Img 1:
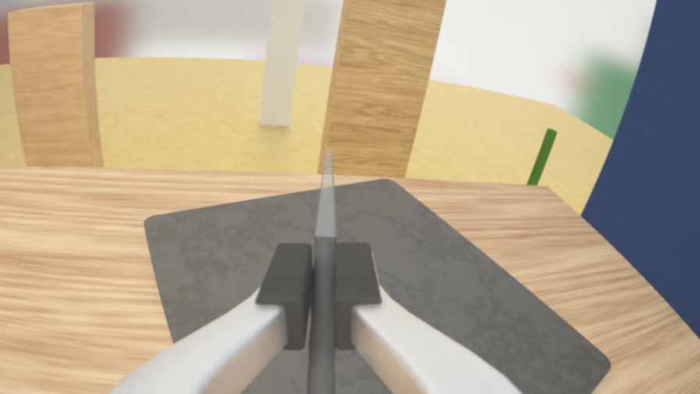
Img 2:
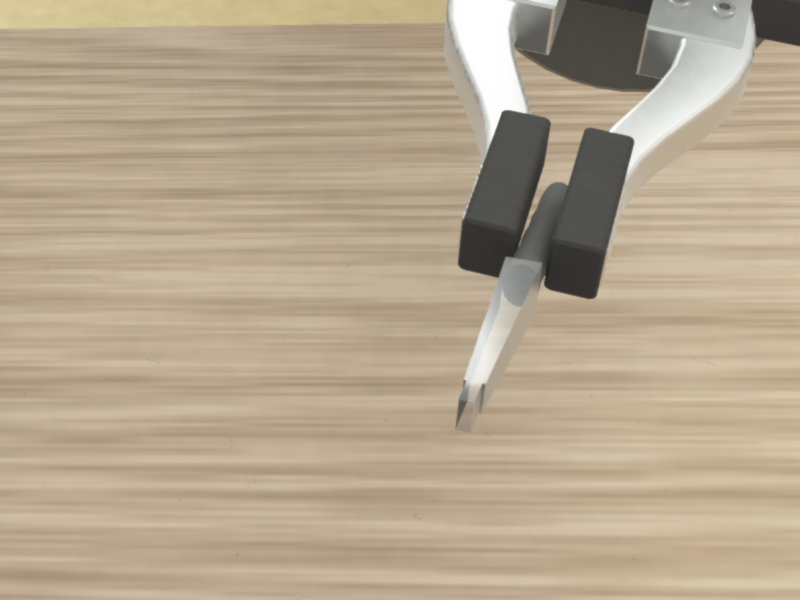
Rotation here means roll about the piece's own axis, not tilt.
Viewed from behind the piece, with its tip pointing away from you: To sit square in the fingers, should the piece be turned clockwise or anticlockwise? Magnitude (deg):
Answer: anticlockwise, 4°
